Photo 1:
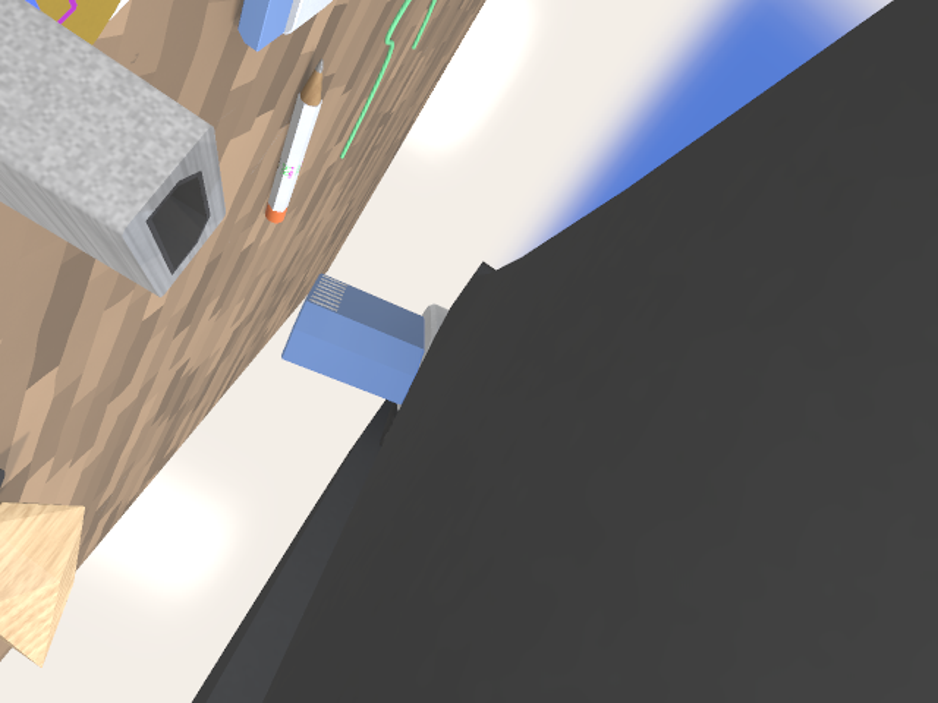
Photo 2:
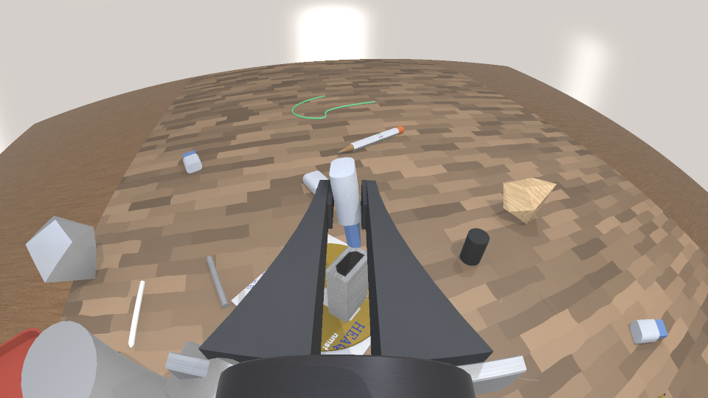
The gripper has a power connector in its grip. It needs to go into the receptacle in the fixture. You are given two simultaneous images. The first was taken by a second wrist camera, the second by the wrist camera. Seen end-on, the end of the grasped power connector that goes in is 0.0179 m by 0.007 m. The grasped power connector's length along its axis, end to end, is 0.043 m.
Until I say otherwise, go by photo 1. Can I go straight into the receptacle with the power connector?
Not yet. Tilt the power connector's rear end 10° toward the bottom of the picture, pivoting on its leading end. Roll it 35° clockwise, as seen from its rear end. Move the power connector 1 mm toward the top of the picture and 4 mm toward the viewer. Then guide it straight in.
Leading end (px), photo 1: (303, 308)
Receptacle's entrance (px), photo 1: (183, 222)
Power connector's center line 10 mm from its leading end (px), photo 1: (375, 338)
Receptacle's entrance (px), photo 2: (348, 262)
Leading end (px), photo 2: (354, 237)
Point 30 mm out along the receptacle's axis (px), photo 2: (349, 223)
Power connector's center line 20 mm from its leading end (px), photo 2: (348, 206)
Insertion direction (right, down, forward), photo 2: [-0.02, 0.79, 0.61]
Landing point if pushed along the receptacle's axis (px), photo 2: (353, 257)
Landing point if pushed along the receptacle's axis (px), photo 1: (187, 235)
